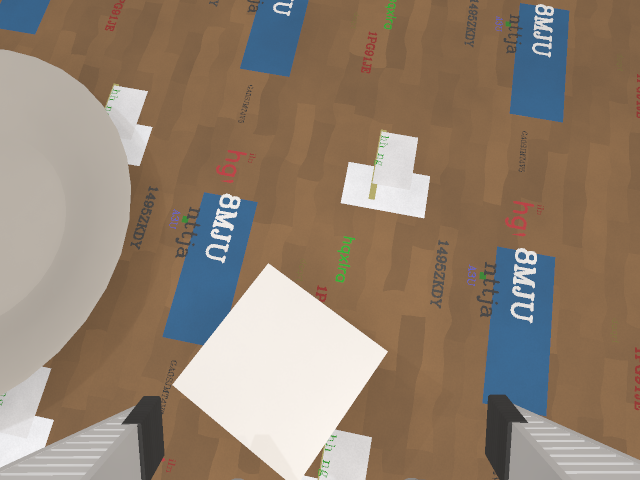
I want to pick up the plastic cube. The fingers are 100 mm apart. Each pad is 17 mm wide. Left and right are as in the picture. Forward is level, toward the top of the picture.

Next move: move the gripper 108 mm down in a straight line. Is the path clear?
No.
